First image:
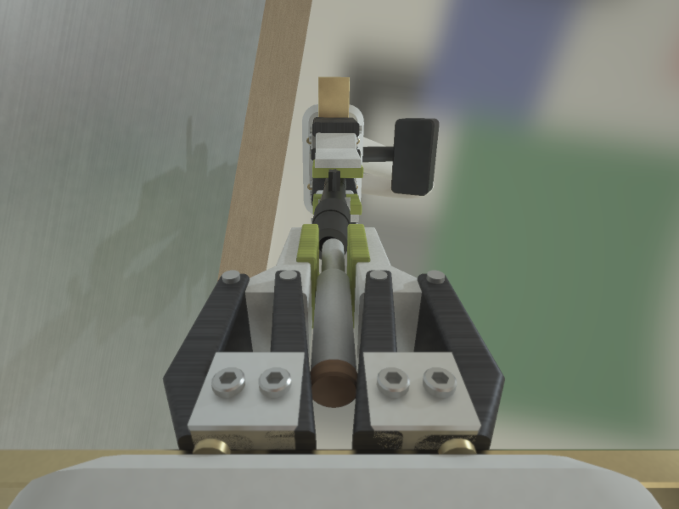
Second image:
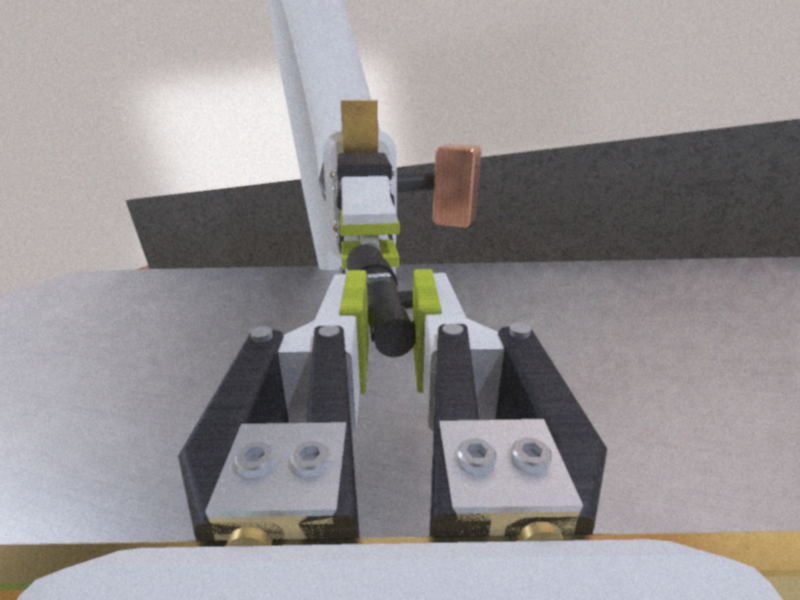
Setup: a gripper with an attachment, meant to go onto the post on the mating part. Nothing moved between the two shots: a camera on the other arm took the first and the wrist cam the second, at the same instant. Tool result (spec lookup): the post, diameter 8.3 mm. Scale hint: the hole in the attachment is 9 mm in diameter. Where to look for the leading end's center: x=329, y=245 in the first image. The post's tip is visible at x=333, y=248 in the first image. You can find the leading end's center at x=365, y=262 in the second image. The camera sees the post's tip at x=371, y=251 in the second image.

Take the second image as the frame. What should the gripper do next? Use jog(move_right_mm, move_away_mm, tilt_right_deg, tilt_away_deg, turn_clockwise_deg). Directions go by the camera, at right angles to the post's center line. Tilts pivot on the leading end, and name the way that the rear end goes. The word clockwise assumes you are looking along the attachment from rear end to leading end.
jog(3.5, -1.2, -5, 2, 0)
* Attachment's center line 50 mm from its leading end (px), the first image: x=334, y=196
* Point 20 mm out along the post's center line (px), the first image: x=332, y=227
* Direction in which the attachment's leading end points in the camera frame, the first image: [-0.05, 0.54, -0.84]
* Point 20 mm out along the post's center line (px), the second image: x=374, y=267
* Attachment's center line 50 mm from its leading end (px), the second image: x=384, y=309
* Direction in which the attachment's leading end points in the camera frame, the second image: [-0.18, -0.39, 0.91]
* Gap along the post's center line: 8.8 mm
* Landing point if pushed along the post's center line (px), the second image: x=364, y=255
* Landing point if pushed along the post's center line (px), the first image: x=328, y=255
